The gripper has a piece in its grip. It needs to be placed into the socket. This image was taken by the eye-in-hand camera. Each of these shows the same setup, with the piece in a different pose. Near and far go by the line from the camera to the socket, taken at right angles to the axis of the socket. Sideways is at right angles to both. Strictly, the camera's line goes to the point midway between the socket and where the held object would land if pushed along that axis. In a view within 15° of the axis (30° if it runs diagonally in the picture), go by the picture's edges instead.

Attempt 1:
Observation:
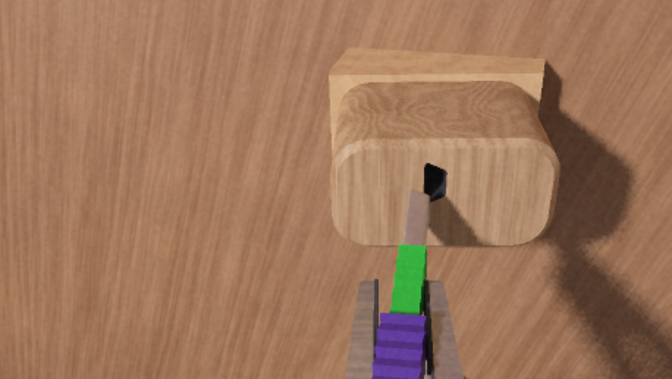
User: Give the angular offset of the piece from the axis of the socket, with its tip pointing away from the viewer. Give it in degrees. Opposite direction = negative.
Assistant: -18

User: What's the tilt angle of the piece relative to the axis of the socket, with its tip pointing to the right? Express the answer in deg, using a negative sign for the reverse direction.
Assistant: 10
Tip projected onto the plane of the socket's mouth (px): [418, 194]

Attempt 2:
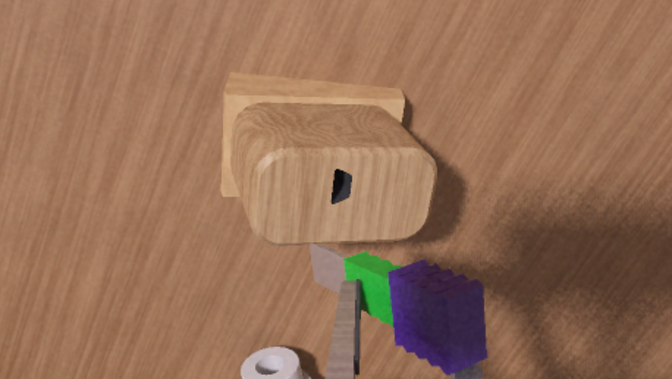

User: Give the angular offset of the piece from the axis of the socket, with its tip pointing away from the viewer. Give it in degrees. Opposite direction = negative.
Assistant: 5

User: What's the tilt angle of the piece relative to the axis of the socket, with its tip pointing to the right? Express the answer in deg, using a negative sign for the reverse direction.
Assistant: -21
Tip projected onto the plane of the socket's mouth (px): [293, 206]

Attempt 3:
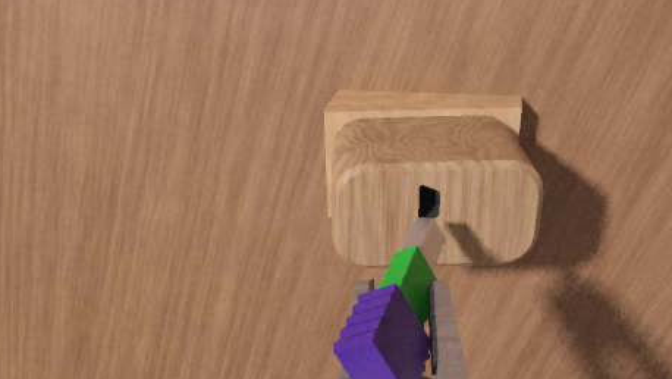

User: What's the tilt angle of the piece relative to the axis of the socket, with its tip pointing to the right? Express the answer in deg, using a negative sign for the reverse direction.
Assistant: 19
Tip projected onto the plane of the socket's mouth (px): [426, 210]

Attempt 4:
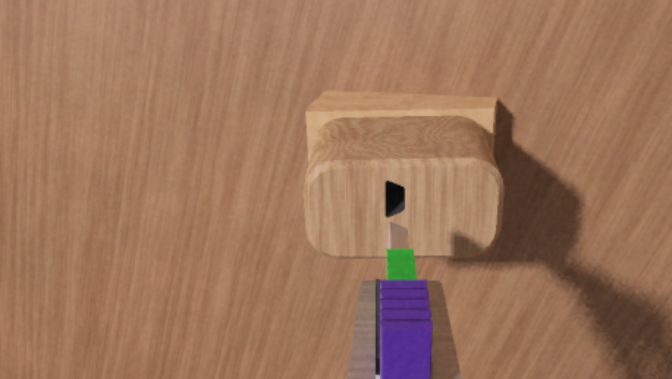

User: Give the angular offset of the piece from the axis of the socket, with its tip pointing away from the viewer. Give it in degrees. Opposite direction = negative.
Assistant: 3

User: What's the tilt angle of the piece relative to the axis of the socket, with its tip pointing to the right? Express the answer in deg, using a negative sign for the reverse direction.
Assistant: 0
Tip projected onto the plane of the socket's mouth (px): [395, 204]

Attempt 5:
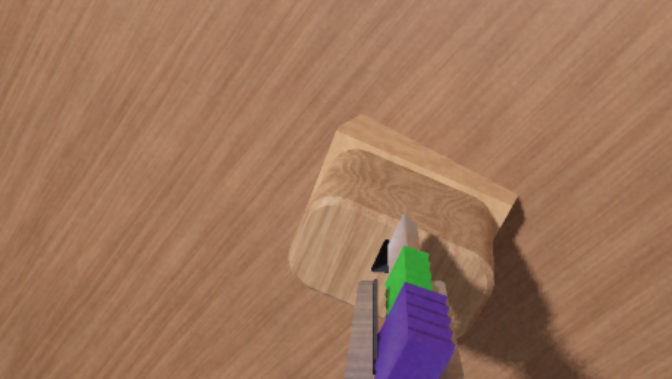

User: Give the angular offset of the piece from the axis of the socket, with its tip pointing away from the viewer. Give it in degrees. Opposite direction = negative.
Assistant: -1

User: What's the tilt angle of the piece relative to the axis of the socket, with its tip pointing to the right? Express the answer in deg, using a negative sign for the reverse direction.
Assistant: -8
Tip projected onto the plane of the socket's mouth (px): [407, 216]

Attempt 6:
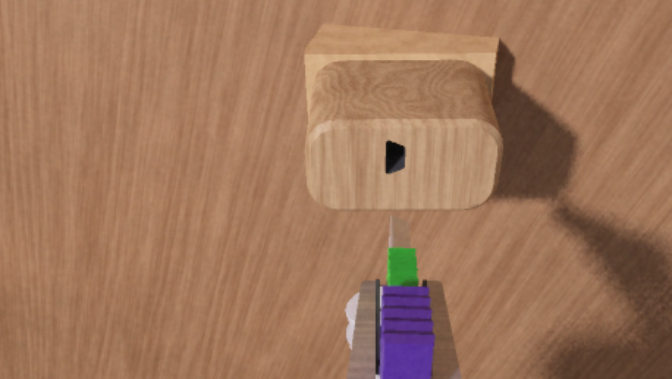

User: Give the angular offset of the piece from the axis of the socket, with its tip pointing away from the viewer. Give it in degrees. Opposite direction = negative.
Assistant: 9

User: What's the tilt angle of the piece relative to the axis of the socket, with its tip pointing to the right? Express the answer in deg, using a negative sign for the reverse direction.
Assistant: 0
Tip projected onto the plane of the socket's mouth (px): [395, 166]

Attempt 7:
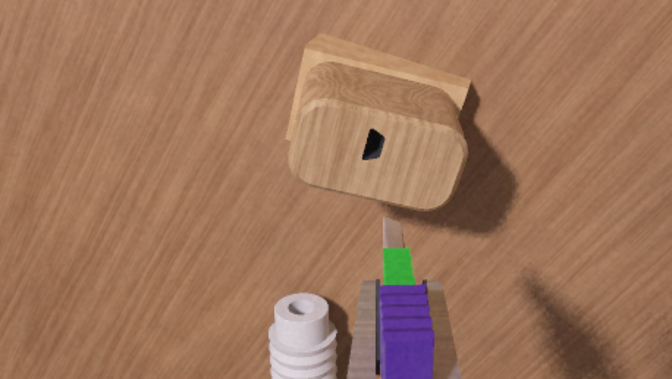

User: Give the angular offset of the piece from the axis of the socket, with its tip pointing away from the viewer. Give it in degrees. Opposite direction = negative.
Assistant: 2

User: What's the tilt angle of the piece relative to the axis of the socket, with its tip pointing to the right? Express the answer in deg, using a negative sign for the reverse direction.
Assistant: -1
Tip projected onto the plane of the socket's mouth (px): [384, 149]

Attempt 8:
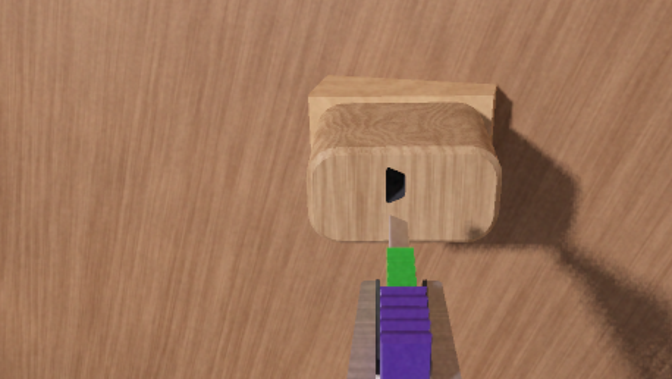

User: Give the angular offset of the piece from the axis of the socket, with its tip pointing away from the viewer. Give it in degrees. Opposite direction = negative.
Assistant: 0

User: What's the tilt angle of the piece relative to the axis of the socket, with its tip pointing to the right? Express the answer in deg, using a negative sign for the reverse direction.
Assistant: 0
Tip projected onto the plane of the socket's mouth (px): [395, 185]
